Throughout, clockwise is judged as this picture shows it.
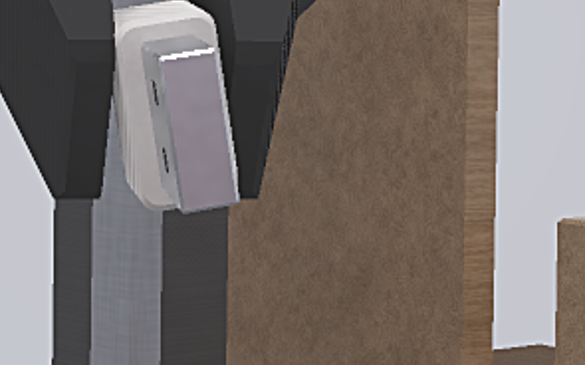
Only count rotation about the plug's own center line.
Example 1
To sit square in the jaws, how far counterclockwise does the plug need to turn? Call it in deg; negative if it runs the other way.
-10
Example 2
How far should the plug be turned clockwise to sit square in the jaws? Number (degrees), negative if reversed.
10
